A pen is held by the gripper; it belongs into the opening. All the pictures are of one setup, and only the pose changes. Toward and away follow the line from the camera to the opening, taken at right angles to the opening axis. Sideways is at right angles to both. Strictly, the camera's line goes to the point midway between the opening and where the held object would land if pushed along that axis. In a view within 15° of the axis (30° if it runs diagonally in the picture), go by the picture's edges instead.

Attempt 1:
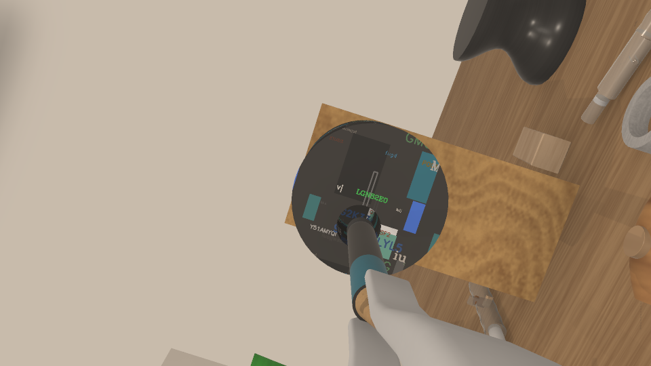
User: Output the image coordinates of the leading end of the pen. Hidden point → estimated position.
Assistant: (360, 230)

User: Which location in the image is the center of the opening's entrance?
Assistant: (358, 226)

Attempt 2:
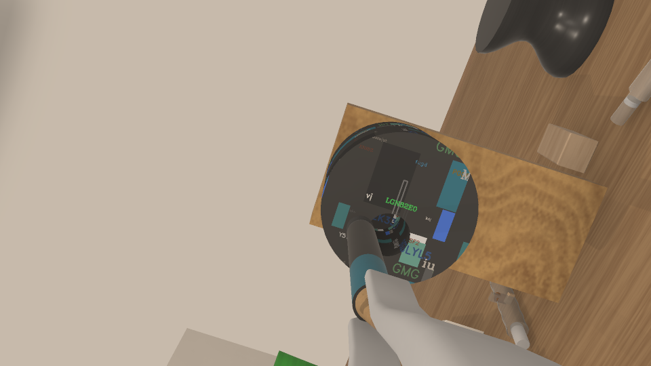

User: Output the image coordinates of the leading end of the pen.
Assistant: (359, 228)

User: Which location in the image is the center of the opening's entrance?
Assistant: (387, 234)

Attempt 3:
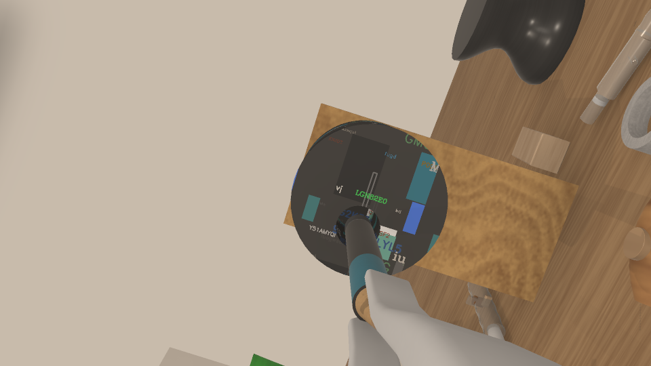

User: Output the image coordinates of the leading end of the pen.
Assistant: (358, 227)

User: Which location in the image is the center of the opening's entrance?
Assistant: (358, 227)

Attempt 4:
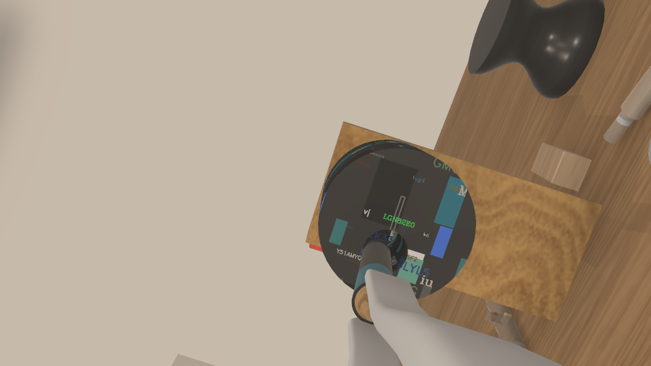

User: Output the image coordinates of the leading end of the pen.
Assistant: (376, 252)

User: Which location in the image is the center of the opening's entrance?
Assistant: (385, 251)

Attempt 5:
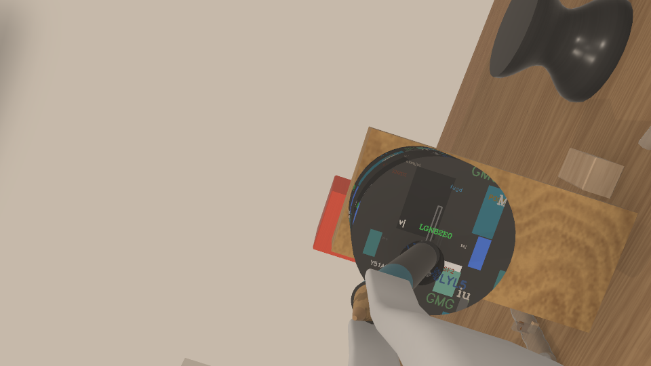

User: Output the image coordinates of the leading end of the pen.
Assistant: (426, 253)

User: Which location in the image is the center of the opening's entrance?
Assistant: (421, 263)

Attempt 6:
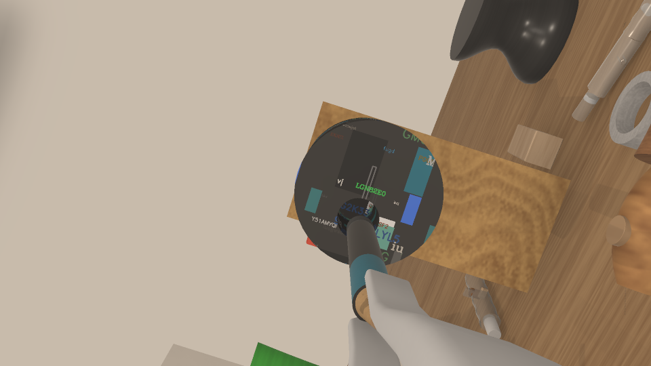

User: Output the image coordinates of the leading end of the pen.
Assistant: (359, 228)

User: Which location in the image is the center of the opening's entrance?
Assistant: (358, 218)

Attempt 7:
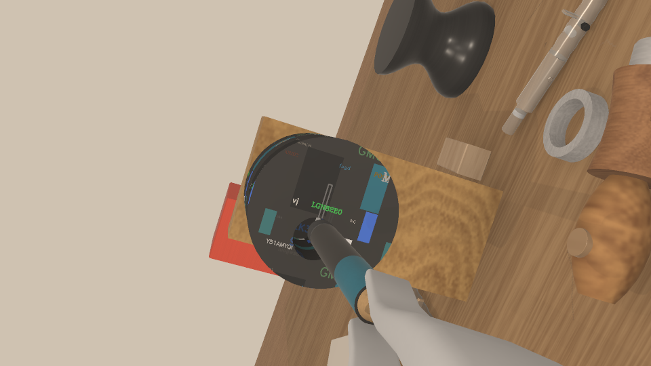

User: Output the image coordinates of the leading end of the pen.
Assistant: (320, 232)

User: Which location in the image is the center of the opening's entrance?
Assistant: (314, 239)

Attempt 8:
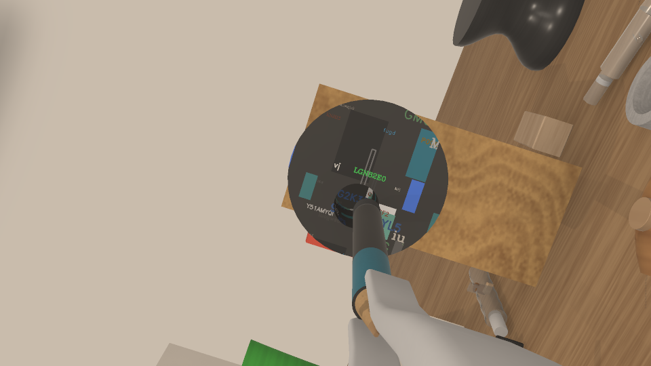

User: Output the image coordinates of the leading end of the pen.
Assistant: (366, 210)

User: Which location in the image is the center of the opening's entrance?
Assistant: (356, 206)
